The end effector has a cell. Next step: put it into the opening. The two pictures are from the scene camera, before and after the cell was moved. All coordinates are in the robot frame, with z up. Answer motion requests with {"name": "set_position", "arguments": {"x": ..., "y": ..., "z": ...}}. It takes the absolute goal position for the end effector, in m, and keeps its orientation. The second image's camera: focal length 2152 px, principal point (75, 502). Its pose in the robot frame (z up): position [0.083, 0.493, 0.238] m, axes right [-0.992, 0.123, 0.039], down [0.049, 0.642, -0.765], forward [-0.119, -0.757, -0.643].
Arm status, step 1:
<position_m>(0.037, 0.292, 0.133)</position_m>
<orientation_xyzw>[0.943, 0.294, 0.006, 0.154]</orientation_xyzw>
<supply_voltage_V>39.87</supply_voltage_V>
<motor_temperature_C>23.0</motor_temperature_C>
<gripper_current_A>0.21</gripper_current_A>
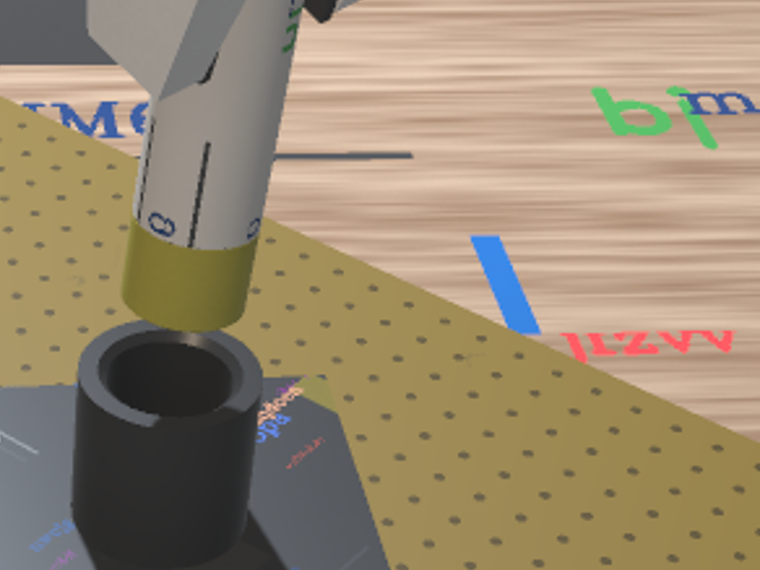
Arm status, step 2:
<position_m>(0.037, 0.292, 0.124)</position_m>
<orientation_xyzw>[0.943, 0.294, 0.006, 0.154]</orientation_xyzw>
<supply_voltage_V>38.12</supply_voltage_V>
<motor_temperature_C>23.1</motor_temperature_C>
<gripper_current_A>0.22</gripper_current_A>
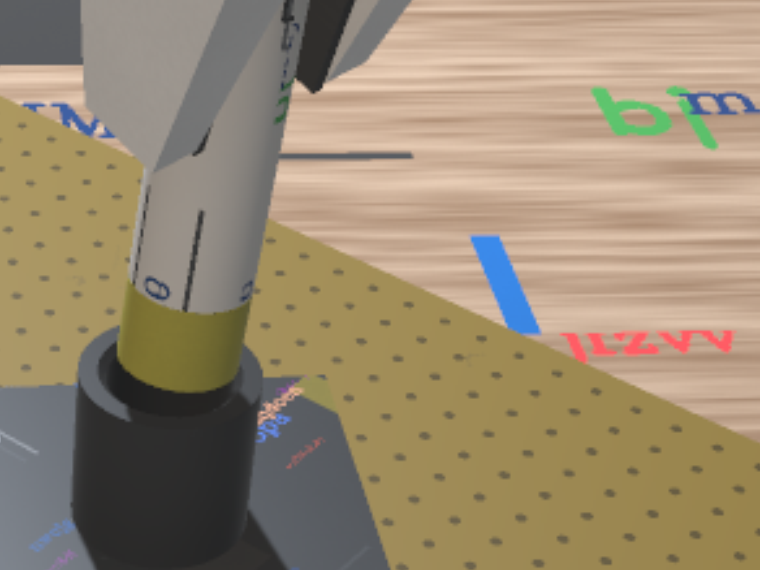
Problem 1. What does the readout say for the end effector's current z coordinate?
0.124 m

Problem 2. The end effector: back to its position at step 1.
{"name": "set_position", "arguments": {"x": 0.037, "y": 0.292, "z": 0.133}}

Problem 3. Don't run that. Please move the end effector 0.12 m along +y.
{"name": "set_position", "arguments": {"x": 0.037, "y": 0.412, "z": 0.124}}
